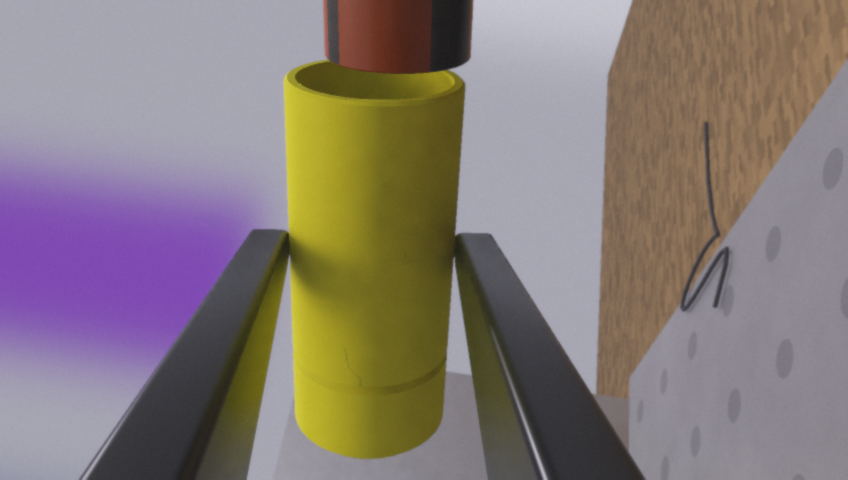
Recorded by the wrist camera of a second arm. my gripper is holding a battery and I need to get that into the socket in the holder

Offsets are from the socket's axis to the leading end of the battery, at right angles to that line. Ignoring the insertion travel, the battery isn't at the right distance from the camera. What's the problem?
It's too close to the camera.

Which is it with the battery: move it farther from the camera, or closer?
Move it farther from the camera, 3 mm.

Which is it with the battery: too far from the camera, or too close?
Too close to the camera, 3 mm.

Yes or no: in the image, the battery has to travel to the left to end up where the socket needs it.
Yes

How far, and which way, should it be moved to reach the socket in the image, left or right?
3 mm left

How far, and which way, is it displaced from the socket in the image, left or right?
3 mm right
